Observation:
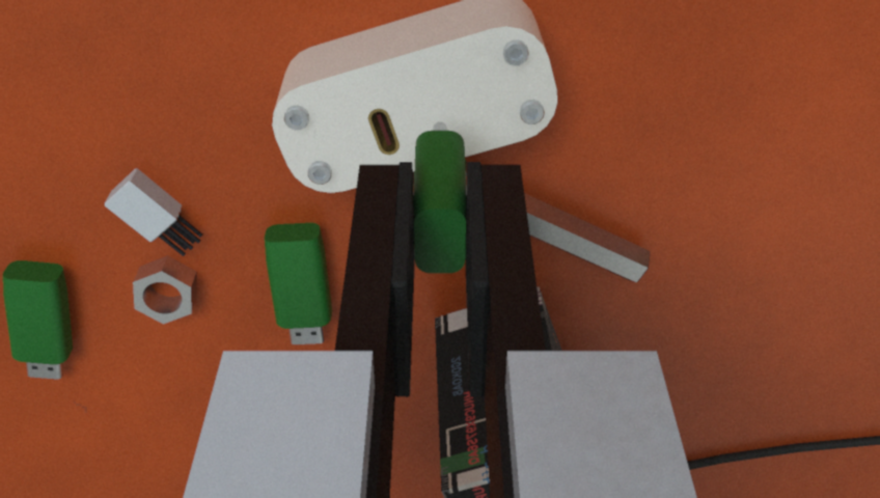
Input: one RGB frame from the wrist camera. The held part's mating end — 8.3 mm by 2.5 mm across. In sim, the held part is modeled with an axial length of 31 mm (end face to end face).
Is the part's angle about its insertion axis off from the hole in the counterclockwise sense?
No.

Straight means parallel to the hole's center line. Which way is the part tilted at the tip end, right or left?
Right

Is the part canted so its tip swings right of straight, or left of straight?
Right

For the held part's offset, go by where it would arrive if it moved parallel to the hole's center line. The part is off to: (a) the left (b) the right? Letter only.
b

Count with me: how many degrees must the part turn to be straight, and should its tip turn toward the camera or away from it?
4 degrees, away from the camera.

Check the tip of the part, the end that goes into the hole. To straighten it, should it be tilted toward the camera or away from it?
Away from it

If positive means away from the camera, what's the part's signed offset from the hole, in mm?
-3.3 mm

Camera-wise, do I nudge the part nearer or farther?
farther

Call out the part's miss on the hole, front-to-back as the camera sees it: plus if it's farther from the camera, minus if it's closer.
-3.3 mm
